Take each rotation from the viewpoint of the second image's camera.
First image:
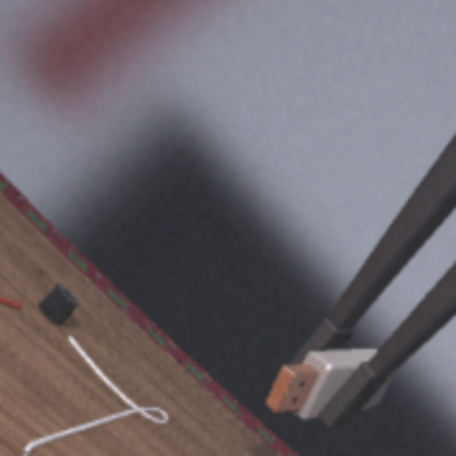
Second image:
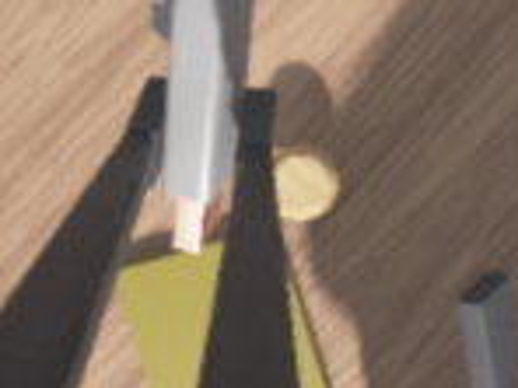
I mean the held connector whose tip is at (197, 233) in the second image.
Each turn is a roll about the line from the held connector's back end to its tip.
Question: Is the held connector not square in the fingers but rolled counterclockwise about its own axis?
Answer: No
